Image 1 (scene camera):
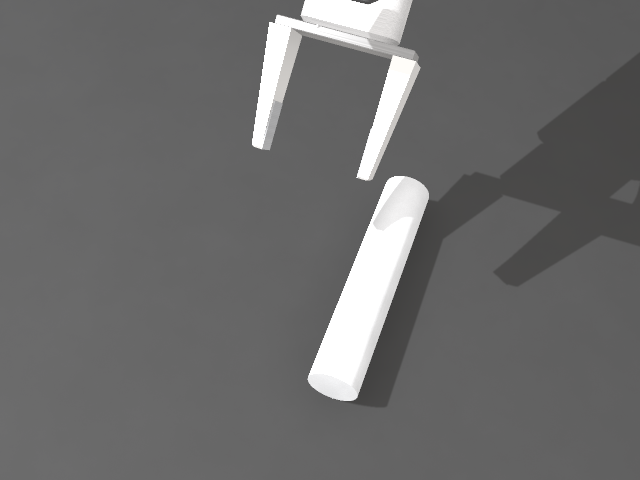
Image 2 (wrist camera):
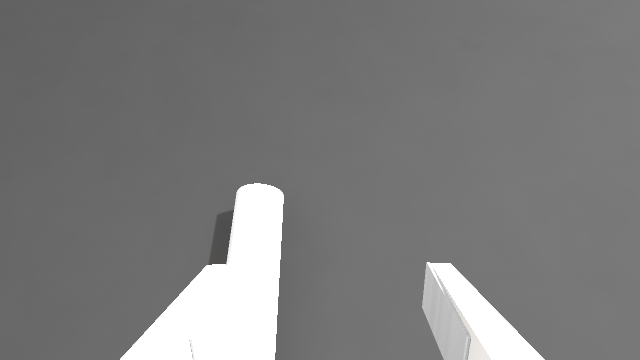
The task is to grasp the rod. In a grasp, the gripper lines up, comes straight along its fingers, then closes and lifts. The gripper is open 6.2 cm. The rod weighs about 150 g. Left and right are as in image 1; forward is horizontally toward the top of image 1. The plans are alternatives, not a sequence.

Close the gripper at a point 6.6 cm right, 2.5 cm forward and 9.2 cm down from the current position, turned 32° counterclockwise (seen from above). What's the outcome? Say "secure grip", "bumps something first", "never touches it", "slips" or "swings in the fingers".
slips

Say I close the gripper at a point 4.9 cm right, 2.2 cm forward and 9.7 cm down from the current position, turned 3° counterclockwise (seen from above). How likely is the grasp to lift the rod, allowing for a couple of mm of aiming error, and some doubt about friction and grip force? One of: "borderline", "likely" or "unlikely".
likely

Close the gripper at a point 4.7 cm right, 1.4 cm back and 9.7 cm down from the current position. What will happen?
It's held firmly, and lifts cleanly.

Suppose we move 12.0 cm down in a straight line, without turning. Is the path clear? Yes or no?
No

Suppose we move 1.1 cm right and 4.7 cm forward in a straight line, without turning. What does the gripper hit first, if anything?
Nothing

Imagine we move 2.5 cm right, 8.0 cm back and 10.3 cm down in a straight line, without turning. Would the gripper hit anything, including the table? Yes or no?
No

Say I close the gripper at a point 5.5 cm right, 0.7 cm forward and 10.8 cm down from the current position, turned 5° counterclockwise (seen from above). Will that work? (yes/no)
yes

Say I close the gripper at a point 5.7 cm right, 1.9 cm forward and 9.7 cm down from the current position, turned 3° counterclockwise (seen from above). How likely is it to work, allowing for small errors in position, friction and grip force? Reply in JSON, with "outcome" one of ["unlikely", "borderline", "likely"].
{"outcome": "likely"}

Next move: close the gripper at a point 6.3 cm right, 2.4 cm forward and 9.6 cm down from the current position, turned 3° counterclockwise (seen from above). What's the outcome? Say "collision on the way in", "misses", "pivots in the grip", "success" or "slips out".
success

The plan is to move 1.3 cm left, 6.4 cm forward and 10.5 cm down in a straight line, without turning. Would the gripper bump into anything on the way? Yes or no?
No

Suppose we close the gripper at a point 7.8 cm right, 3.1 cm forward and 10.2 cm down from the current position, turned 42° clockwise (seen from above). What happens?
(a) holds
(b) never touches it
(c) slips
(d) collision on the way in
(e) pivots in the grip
d

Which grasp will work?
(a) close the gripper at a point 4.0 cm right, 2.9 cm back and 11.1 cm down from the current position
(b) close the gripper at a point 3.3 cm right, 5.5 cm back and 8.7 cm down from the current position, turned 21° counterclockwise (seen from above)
(a)
